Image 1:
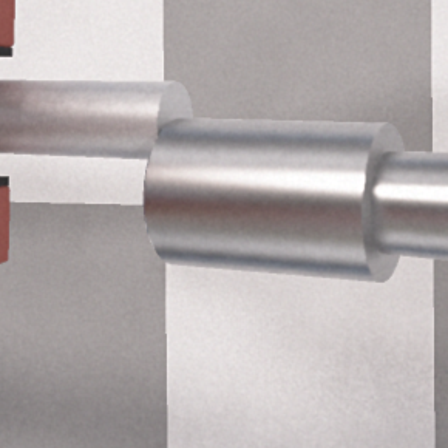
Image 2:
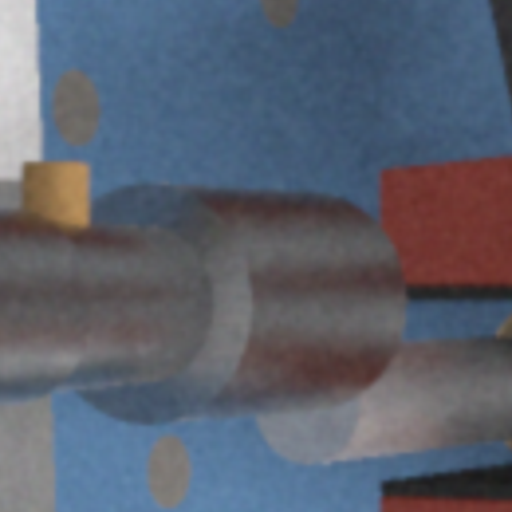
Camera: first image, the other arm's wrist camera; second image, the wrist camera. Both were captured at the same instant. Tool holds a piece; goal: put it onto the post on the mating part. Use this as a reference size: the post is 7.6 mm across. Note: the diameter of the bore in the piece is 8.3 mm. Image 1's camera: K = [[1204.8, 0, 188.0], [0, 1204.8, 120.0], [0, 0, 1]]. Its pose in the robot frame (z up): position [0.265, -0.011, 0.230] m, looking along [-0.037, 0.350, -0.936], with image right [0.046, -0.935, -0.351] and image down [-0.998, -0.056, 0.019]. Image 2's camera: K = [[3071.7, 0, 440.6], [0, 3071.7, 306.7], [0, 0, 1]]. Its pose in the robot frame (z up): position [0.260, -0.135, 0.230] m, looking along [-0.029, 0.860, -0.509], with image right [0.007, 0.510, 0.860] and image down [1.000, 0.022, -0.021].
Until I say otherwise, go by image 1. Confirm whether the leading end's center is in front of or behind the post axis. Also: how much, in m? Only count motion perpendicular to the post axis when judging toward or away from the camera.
In front, 0.0003 m
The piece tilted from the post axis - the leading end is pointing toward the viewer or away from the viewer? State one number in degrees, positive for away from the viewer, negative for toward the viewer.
0
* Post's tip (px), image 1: (175, 121)
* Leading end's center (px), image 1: (176, 191)
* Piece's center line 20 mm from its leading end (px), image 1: (378, 202)
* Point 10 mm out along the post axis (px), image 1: (272, 123)
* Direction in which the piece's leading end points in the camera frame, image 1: [-0.90, -0.02, 0.44]
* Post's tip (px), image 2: (306, 404)
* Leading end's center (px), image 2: (310, 301)
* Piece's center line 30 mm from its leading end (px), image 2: (59, 305)
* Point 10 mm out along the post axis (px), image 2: (231, 411)
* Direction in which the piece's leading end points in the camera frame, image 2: [0.42, -0.01, 0.91]
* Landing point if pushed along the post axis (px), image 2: (314, 301)
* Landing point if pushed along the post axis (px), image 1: (171, 190)
